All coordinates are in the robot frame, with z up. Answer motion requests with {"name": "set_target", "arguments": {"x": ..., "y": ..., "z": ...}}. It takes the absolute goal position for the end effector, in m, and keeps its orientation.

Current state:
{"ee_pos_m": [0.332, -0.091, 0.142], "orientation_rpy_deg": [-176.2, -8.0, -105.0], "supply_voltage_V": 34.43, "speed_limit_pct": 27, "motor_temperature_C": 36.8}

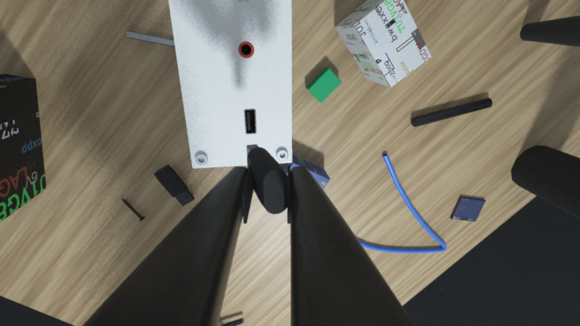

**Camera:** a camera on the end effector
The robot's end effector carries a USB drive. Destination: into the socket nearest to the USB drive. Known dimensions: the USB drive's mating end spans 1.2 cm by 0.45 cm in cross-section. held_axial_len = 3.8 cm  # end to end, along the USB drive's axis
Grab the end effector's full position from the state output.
[0.332, -0.091, 0.142]
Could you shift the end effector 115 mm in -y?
{"name": "set_target", "arguments": {"x": 0.332, "y": -0.206, "z": 0.142}}
